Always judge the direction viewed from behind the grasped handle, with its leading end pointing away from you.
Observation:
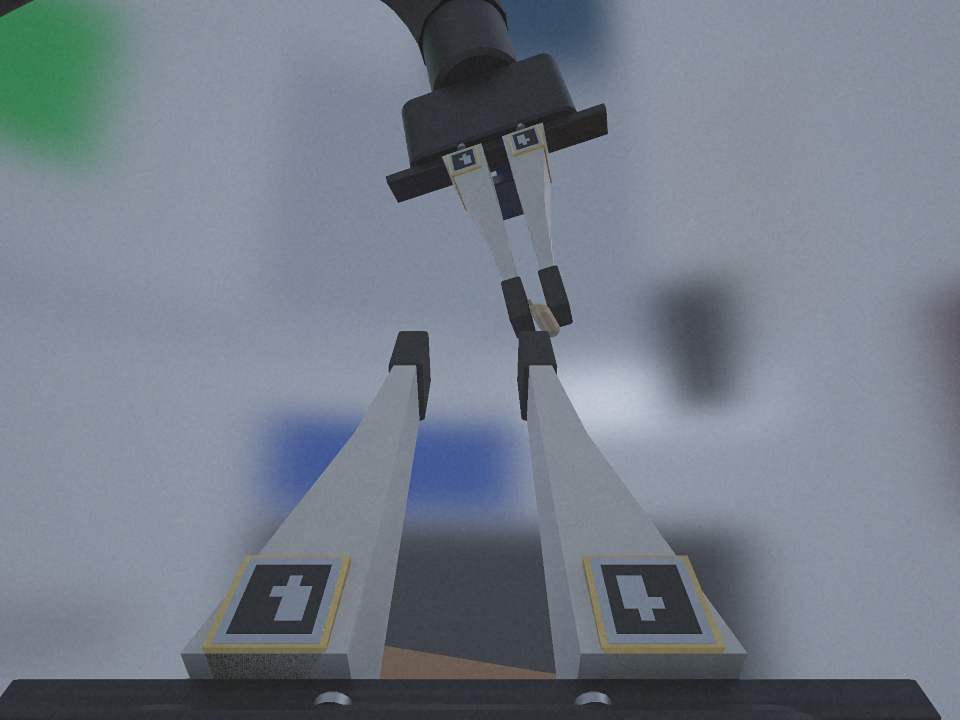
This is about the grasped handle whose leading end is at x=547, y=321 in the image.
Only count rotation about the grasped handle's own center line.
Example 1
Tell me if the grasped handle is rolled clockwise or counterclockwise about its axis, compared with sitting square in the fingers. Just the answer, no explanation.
clockwise
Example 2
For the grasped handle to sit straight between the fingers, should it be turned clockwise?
no
